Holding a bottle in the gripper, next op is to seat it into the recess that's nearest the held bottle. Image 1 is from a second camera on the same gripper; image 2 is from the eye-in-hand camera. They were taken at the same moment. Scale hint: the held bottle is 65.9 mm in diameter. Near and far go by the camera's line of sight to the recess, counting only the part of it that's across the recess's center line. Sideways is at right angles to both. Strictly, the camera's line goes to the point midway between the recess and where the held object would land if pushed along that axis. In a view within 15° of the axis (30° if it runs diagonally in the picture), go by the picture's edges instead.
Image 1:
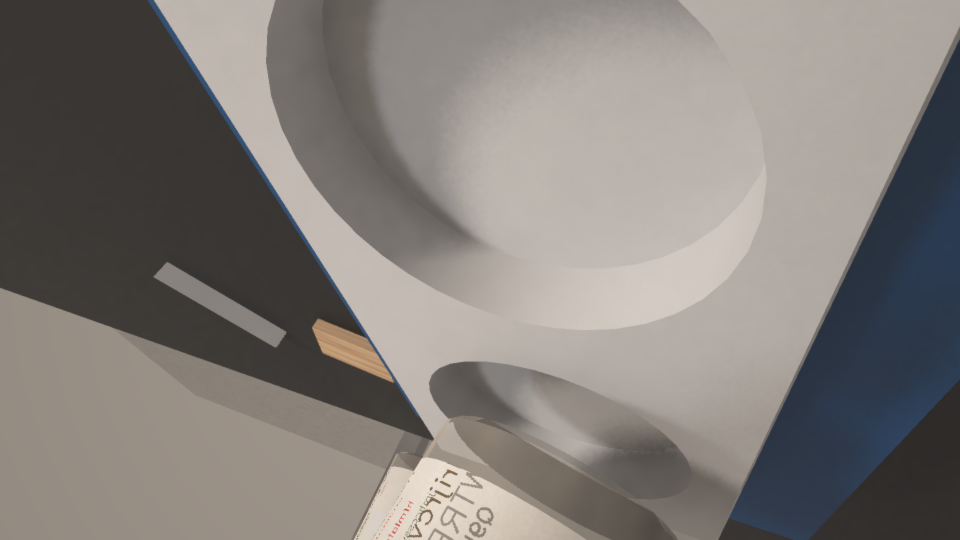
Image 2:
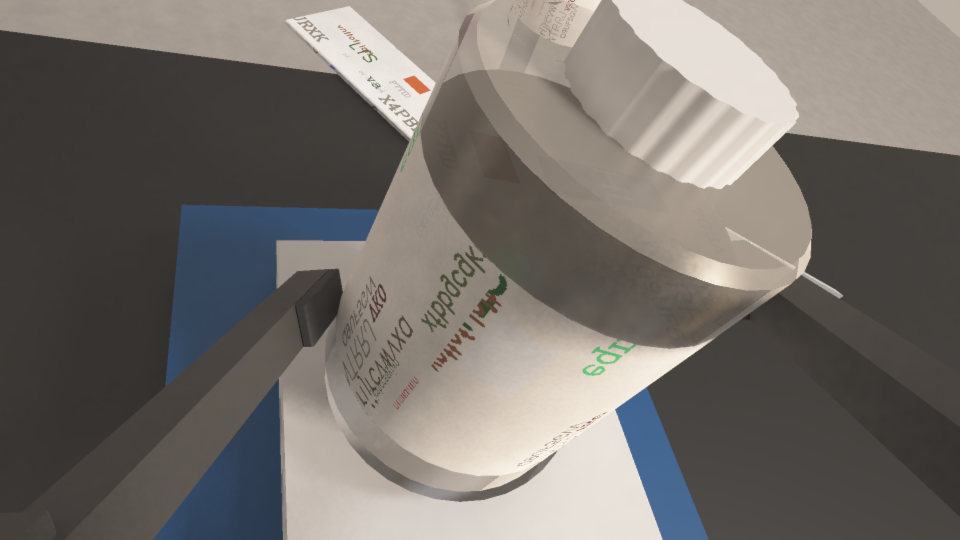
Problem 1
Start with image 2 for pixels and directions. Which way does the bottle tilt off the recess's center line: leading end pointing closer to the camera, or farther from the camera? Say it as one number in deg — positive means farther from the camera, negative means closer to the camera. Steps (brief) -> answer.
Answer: If it were straight, the bottle would be seen about 30° from end-on
It's seen about 37° from end-on
Its back end leans 37 - 30 = 7° farther from the camera, so its leading end points closer to the camera
Answer: -7
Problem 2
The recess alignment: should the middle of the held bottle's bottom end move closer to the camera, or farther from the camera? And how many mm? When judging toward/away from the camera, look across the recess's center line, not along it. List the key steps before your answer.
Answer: Image 2: leading end at [448, 366], recess at [455, 367]
Image 1: leading end at [557, 486], recess at [550, 436]
Let g be the gap along the axis, d the offset away from image 2's camera, and s the offset to the right in image 2
s ≈ -2.0 mm
In image 2 it looks -0.7 mm out along the axis: 0.5 g + 0.87 d + 0.01 s = -0.7
In image 1 it looks 10.7 mm out along the axis: 0.94 g + 0.31 d - 0.15 s = 10.7
Solving: g = 14.0 mm, d = -8.8 mm
Answer: farther, 8.8 mm
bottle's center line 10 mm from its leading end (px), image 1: [539, 523]
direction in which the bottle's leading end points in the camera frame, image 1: [0.50, -0.74, 0.45]
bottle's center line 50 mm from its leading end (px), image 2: [541, 250]
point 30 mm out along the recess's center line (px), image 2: [486, 316]
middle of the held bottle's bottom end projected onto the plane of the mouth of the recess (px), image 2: [436, 387]
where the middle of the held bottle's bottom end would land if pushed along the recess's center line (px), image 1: [573, 435]
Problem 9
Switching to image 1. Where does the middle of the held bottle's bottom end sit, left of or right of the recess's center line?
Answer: right
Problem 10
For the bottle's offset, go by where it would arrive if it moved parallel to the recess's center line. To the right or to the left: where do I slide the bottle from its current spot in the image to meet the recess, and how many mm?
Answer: To the left, 5.8 mm
